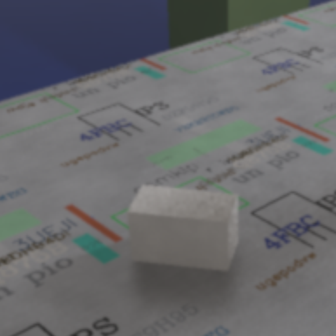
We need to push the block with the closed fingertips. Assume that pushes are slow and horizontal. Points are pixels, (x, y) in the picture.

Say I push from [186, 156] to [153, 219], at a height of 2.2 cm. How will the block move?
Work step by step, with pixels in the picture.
In the picture, it goes mostly down.
The center of mass is at [184, 227]. Projected to the push's height, it's at [184, 214].
The push's line passes left of the center of mass.
Pushing down, left of the center of mass, turns it counterclockwise.
Answer: It slides, and turns counterclockwise by about 45° (seen from above).
